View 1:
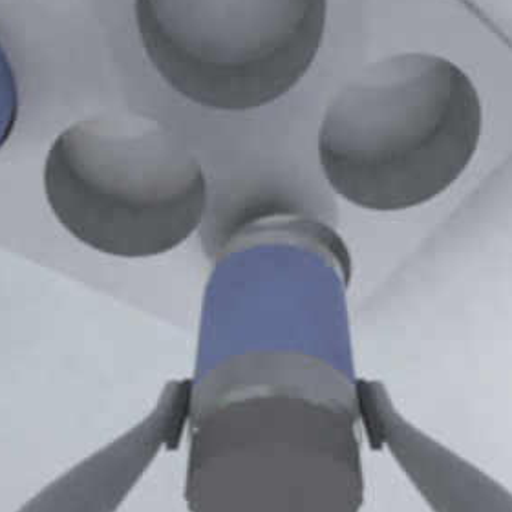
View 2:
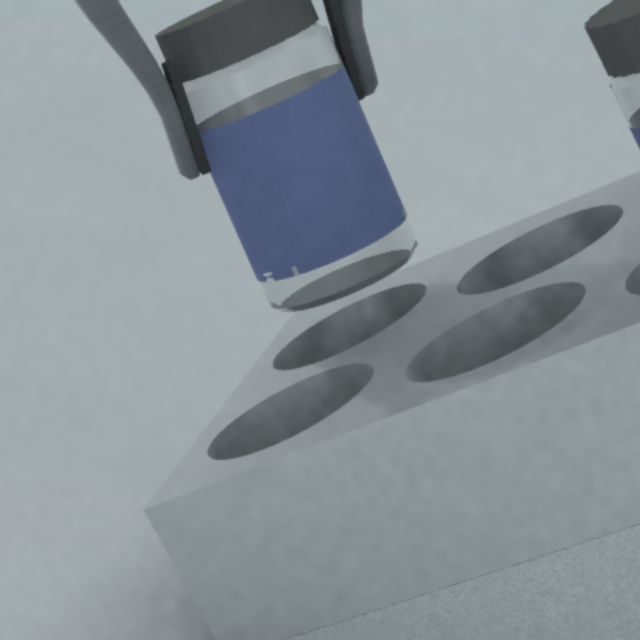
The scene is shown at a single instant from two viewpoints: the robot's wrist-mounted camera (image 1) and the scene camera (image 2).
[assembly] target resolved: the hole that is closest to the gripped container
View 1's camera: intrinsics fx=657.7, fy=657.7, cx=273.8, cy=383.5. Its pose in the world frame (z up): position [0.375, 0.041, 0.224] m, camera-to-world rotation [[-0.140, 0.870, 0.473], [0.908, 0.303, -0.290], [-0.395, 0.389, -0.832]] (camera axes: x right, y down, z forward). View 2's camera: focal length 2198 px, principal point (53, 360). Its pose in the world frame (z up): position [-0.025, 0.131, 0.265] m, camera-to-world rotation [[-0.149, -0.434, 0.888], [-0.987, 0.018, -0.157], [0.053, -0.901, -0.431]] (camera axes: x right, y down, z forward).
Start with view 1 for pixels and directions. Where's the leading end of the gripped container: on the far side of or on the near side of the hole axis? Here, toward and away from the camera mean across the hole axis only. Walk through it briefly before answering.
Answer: View 1: leading end at (274, 284), hole at (282, 275)
View 2: leading end at (345, 280), hole at (348, 326)
Let g be the gap along the axis, d the offset away from view 1's camera, and s the offset to the right in view 1
s ≈ -2.6 mm
In view 1 it looks 1.9 mm out along the axis: 0.6 g + 0.8 d + 0.01 s = 1.9
In view 2 it looks 10.0 mm out along the axis: 0.97 g + 0.22 d - 0.07 s = 10.0
Solving: g = 11.5 mm, d = -6.2 mm
Final answer: near side
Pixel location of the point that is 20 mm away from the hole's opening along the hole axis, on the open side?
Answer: (288, 319)
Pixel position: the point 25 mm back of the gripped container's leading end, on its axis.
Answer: (274, 344)
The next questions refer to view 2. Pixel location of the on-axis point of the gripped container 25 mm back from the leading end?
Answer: (304, 185)
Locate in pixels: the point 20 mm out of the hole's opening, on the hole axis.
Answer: (310, 254)
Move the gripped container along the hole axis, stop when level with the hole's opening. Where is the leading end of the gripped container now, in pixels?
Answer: (367, 321)
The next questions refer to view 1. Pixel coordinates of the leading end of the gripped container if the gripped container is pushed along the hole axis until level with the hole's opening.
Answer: (271, 260)
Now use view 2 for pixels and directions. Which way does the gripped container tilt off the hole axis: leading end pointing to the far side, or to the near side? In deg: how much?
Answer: 1° to the near side
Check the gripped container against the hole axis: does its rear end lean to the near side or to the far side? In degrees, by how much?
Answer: 1° to the far side
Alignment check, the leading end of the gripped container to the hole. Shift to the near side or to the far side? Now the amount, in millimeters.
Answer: 5.0 mm to the far side
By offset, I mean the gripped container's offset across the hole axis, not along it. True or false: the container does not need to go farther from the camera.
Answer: False
